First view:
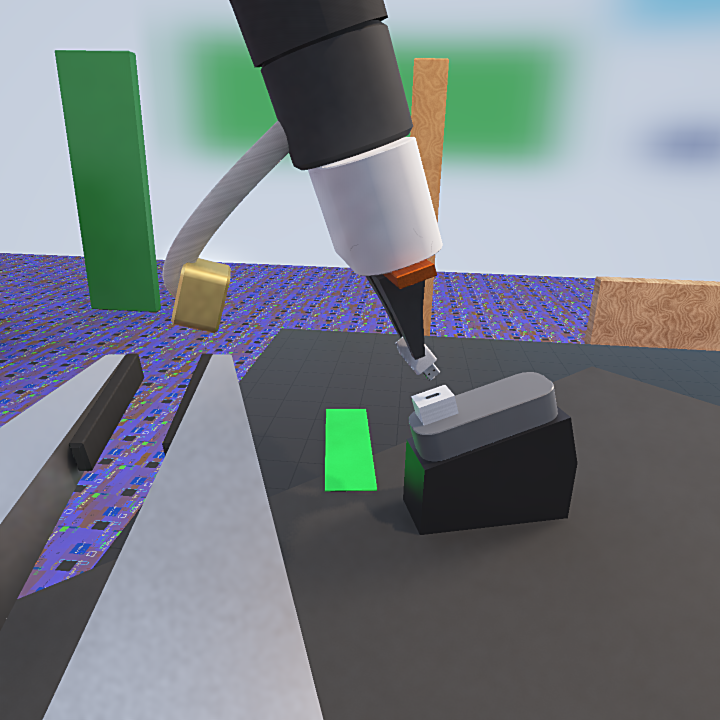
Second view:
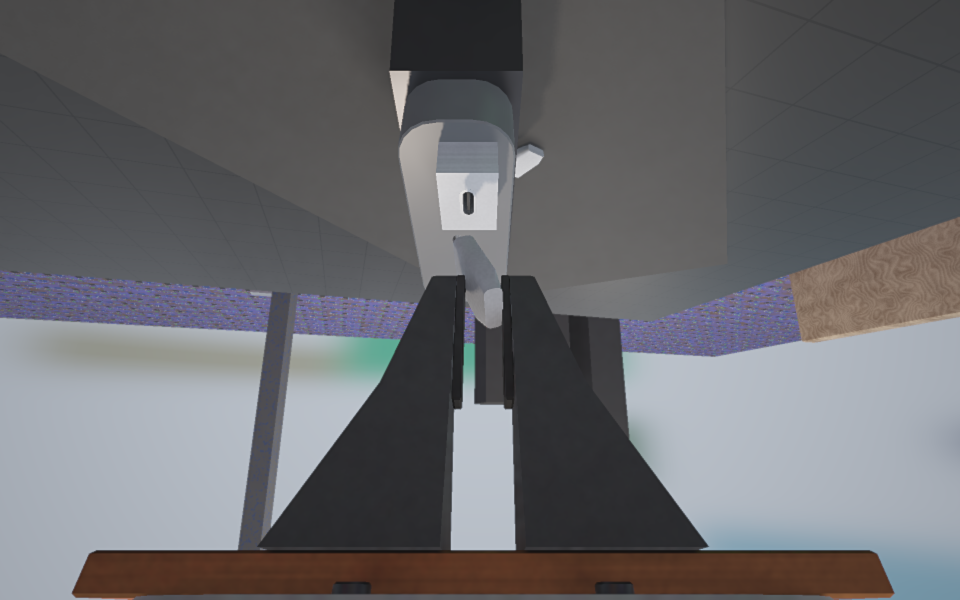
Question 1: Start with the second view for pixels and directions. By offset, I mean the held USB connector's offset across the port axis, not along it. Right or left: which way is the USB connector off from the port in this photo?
It's off to the left.
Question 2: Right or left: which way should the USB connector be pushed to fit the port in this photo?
It should be pushed to the right.
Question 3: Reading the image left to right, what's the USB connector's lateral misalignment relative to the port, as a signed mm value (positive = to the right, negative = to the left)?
-2.5 mm
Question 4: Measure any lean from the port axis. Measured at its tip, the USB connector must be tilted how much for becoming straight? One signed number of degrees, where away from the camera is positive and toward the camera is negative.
-24°
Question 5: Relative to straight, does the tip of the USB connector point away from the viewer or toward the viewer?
away
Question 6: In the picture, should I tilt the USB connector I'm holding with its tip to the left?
No
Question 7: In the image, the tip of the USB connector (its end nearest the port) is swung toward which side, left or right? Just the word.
left
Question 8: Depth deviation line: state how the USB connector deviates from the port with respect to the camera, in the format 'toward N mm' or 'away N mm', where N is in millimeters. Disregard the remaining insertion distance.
away 3.8 mm
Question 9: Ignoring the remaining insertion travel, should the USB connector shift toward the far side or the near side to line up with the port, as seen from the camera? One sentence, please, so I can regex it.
It should shift toward the near side.
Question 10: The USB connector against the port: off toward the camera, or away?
away
